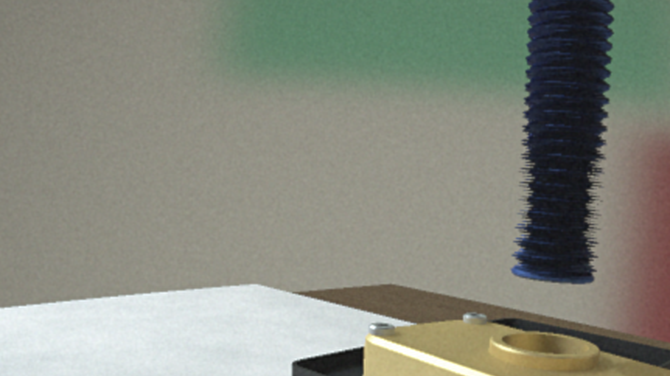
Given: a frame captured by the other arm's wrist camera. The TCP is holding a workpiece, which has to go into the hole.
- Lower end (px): [552, 277]
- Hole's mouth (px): [545, 343]
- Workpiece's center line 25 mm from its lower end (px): [562, 167]
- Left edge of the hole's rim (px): [501, 338]
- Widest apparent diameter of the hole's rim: 88 px
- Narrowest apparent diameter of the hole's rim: 19 px
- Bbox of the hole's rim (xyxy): [501, 333, 589, 354]
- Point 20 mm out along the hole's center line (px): [554, 257]
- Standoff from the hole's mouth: 15.3 mm
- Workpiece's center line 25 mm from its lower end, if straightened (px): [562, 167]
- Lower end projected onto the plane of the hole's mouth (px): [545, 343]
